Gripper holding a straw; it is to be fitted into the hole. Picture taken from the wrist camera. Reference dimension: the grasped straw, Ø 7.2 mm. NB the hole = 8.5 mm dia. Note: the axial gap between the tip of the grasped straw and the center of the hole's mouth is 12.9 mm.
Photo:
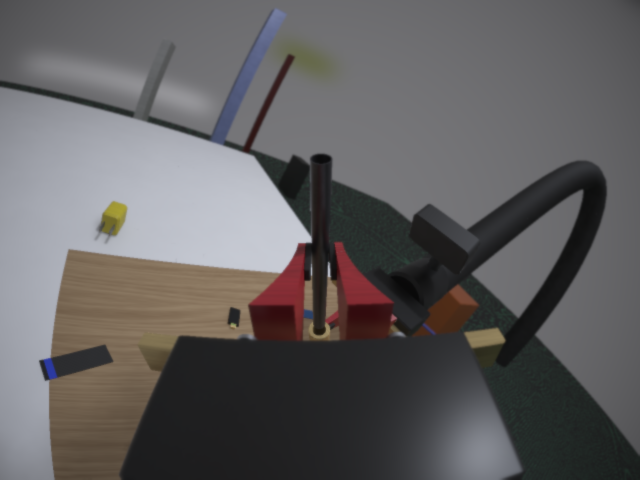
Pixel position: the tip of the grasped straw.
(319, 323)

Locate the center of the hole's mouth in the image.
(319, 329)

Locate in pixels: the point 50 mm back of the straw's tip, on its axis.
(319, 270)

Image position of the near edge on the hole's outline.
(319, 335)

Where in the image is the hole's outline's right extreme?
(326, 329)

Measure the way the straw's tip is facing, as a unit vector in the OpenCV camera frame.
[0.00, 0.69, 0.72]

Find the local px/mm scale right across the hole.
1.6

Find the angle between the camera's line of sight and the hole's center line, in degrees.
24°

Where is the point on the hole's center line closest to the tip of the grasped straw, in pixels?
(319, 320)

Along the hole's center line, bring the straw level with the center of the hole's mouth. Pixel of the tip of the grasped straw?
(319, 332)

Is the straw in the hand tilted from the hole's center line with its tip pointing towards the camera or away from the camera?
Towards

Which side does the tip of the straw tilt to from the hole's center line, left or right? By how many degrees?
Left, 1°
